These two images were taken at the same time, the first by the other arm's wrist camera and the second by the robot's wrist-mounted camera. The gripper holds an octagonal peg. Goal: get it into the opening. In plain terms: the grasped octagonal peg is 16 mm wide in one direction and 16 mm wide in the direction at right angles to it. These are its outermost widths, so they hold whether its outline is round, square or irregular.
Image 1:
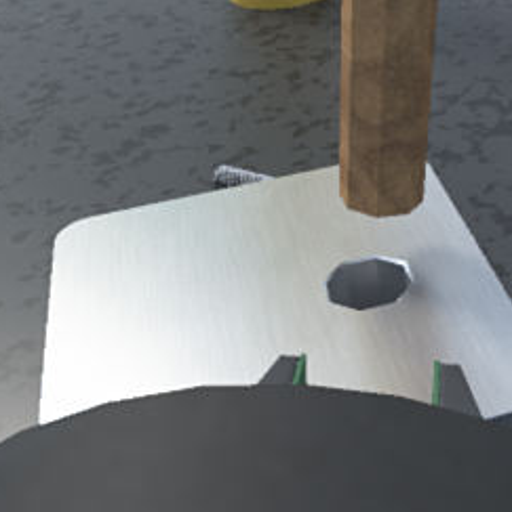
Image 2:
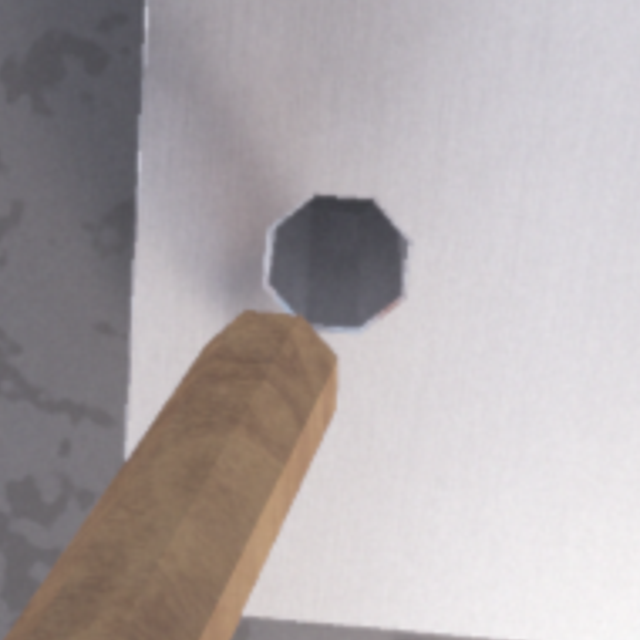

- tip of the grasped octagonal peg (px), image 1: [381, 197]
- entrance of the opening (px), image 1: [368, 281]
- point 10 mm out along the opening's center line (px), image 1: [361, 241]
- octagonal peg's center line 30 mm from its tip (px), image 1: [387, 57]
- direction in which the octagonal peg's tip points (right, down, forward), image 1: [-0.09, 0.84, 0.53]
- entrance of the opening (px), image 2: [337, 264]
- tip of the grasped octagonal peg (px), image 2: [271, 376]
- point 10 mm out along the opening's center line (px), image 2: [336, 292]
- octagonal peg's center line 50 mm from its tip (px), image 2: [160, 572]
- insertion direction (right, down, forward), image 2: [0.06, -0.46, 0.89]
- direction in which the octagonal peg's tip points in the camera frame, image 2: [0.23, -0.45, 0.87]
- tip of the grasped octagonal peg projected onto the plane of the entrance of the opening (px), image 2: [275, 337]
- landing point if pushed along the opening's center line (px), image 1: [388, 247]

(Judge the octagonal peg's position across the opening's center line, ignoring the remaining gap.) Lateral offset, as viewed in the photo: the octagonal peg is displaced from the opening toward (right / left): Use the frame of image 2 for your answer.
Left

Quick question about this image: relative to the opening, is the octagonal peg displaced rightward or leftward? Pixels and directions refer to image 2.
It's displaced leftward.

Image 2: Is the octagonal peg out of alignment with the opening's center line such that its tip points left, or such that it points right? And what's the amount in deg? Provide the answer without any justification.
right, 10°

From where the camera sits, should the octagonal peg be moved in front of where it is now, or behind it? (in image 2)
in front

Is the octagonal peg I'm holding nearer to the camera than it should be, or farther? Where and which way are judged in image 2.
It's farther than it should be.
